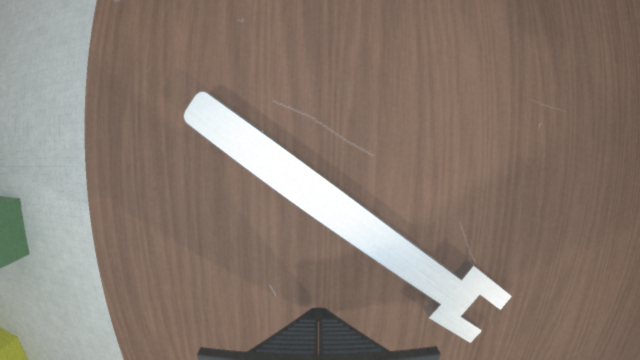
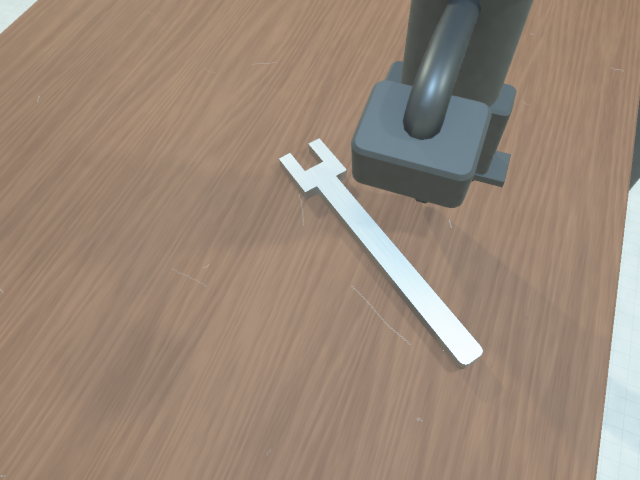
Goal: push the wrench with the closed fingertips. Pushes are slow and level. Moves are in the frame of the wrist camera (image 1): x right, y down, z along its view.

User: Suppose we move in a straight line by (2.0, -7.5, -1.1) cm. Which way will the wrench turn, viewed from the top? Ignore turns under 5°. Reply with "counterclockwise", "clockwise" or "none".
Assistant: clockwise

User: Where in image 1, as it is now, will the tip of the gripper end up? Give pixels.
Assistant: (360, 169)

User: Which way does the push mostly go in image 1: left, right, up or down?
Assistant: up

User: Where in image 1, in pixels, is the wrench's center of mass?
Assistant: (376, 237)

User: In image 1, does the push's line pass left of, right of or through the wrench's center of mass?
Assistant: Left of it
